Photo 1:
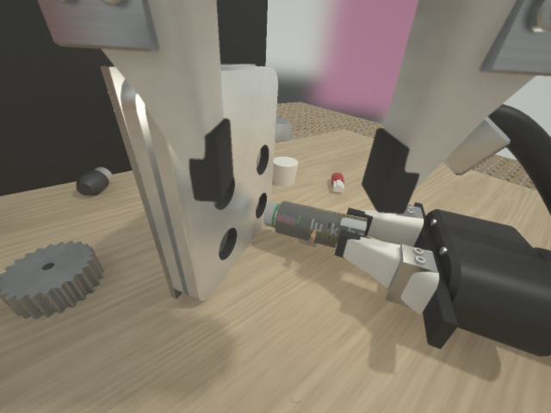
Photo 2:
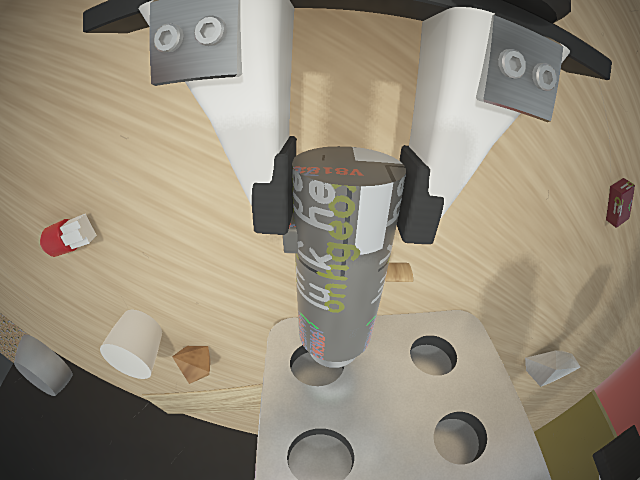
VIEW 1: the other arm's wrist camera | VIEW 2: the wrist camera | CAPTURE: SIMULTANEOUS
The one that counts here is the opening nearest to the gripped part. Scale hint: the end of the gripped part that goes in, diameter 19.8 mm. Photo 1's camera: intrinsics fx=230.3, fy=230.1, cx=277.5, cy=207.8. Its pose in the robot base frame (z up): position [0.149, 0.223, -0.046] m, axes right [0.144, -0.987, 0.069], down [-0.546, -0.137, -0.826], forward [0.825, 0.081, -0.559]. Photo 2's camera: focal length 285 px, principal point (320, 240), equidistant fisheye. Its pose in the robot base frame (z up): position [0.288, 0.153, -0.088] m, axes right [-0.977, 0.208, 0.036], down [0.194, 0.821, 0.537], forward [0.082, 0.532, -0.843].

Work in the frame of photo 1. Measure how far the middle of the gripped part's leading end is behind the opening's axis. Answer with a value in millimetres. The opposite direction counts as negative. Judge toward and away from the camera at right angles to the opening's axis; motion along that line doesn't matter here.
-4
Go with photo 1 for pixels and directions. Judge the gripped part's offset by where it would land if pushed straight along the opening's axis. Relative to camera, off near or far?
Near
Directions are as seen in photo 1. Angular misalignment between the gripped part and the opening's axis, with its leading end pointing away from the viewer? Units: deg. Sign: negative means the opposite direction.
1
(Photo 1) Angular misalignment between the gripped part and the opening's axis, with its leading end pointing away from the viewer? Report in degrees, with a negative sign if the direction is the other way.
1
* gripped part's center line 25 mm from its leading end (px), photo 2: (337, 306)
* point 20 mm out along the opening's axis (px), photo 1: (283, 211)
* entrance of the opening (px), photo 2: (317, 362)
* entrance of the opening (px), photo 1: (261, 205)
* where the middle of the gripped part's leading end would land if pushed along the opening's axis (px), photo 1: (258, 210)
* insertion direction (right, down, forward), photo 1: [-0.93, -0.26, 0.27]
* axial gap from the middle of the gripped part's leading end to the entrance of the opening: 9 mm
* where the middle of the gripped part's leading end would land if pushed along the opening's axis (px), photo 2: (332, 359)
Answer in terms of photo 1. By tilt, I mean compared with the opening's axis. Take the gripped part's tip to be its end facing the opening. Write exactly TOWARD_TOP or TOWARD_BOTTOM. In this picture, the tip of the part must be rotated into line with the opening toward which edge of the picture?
TOWARD_TOP
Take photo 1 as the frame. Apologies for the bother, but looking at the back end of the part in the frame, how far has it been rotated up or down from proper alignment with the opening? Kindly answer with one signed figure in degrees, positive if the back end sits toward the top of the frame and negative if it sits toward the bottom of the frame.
+3°
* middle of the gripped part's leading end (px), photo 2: (333, 347)
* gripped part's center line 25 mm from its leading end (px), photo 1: (297, 220)
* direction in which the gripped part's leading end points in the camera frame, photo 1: [-0.93, -0.21, 0.29]
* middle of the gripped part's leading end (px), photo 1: (268, 213)
